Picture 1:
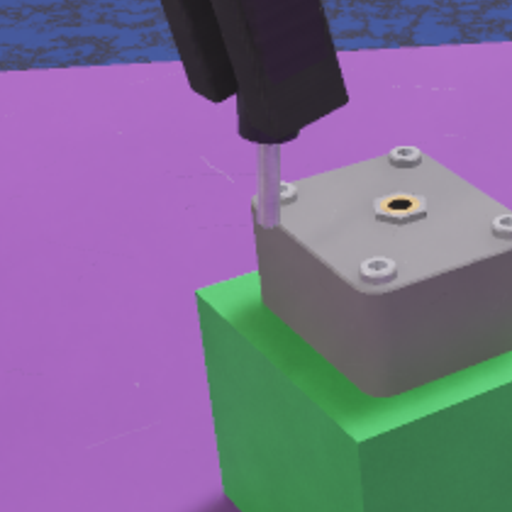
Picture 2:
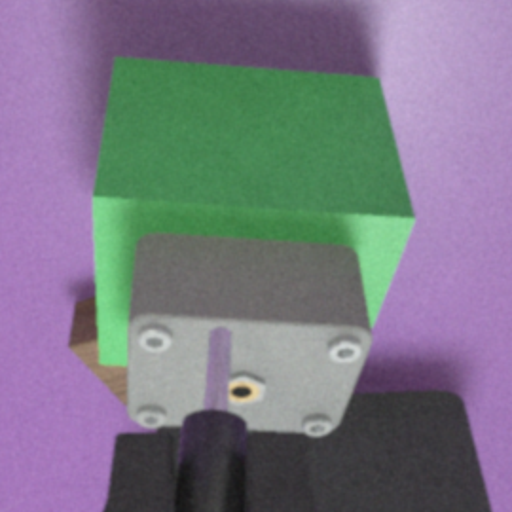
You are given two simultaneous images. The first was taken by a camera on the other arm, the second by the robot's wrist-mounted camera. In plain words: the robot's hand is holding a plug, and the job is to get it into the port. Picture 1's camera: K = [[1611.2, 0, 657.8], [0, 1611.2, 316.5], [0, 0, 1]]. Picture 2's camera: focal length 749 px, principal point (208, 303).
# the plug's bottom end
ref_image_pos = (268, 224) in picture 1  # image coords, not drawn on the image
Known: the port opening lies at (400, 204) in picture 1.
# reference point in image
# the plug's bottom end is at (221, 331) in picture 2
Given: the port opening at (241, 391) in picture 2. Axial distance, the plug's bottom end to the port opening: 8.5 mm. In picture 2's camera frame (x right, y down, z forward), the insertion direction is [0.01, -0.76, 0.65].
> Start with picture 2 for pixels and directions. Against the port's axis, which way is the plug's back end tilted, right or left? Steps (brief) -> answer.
Leading end at (221, 331)
30 mm back along its center line: (210, 497)
If it were straight, that would be at (221, 491)
The difference has a component of 12.3 px left
At about 6.78 px/mm, that's 12.3 / 6.78 = 1.8 mm
Its back end leans asin(1.8 / 30) = 3° that way, so its leading end points right
=> left
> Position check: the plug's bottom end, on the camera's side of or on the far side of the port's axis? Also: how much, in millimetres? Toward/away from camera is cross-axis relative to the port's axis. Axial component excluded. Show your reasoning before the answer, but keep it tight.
Picture 2: leading end at (221, 331), port at (241, 391)
Picture 1: leading end at (268, 224), port at (400, 204)
Let g be the gap along the axis, d the offset away from picture 2's camera, and s the offset to the right in picture 2
s ≈ -3.7 mm
In picture 2 it looks -10.5 mm out along the axis: 0.83 g + 0.56 d + 0.01 s = -10.5
In picture 1 it looks -23.1 mm across the axis (right is positive): 0.81 d - 0.59 s = -23.1
Solving: g = 8.5 mm, d = -31.2 mm
=> 31.2 mm to the camera's side
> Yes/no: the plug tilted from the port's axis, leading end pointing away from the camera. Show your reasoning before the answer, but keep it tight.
If it were straight, the plug would be seen about 51° from end-on
It's seen about 56° from end-on
Its back end leans 56 - 51 = 5° away from the camera, so its leading end points towards the camera
=> no
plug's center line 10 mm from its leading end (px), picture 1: (268, 173)
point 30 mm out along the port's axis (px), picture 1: (390, 58)
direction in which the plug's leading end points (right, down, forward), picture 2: [0.06, -0.80, 0.59]
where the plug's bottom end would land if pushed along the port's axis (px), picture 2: (220, 294)
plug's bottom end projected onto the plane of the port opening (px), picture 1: (273, 266)
